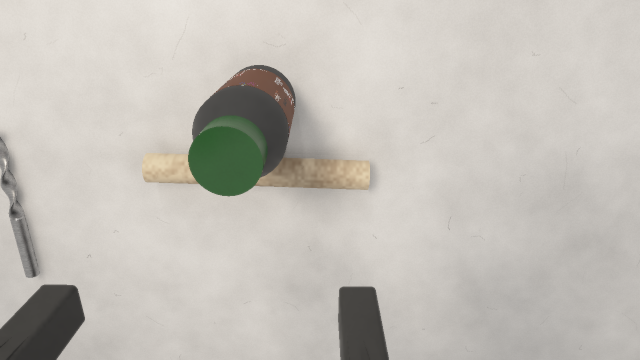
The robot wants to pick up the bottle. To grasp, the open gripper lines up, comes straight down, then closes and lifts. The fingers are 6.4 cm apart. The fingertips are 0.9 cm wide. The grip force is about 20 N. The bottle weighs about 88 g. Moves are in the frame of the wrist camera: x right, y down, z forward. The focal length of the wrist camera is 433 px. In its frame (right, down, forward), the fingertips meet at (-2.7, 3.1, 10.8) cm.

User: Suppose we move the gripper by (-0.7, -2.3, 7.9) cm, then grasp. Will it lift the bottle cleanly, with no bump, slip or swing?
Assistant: No.
